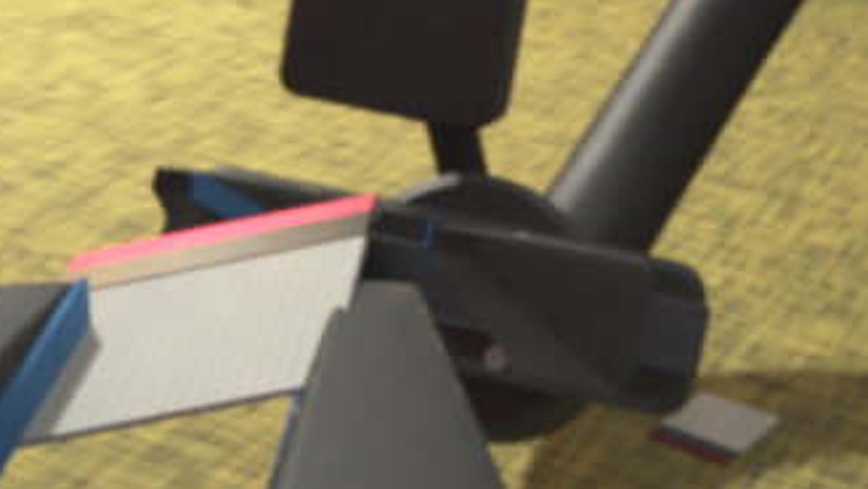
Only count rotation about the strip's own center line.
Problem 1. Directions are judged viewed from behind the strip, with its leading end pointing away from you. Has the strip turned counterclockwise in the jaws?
Yes

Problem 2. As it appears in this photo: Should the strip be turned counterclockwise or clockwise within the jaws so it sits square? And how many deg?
Clockwise, 12°

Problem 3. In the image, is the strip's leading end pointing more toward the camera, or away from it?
Away

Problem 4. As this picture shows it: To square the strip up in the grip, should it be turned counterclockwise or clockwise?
Clockwise
